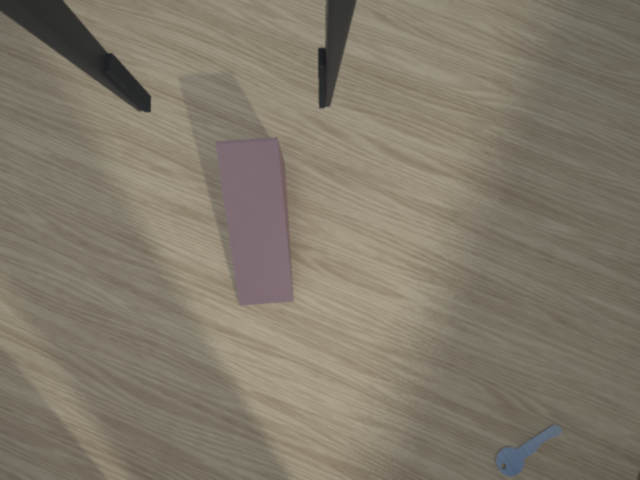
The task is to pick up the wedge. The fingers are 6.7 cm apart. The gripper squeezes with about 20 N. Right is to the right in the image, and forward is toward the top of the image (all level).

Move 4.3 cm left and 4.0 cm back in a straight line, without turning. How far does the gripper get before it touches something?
All the way
